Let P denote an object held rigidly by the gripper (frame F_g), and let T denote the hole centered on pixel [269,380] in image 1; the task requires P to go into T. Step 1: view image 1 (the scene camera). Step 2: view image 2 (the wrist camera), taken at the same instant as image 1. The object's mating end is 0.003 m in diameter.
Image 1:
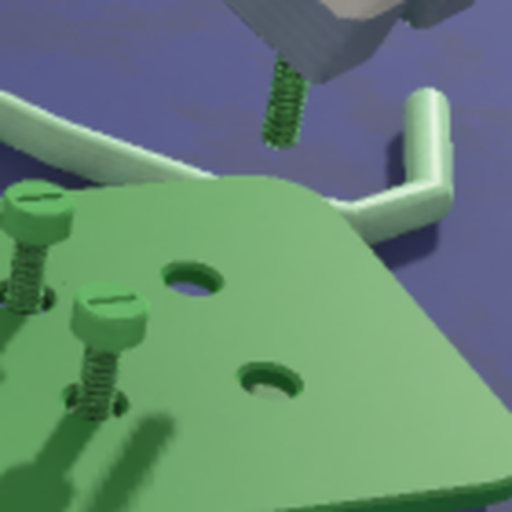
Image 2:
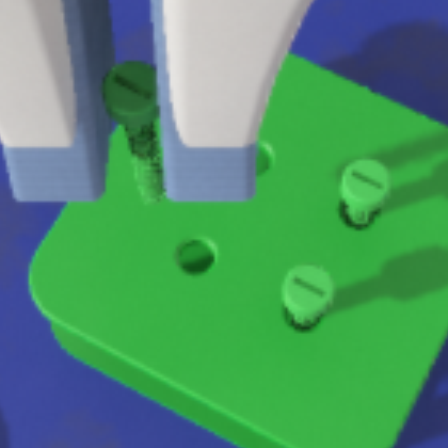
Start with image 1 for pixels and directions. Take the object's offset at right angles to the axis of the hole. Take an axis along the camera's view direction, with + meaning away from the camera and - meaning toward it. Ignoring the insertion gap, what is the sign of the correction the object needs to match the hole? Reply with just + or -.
-

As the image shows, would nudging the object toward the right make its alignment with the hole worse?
No

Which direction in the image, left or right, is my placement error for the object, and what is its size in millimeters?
Left, 3.1 mm

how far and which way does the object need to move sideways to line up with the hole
3.1 mm right
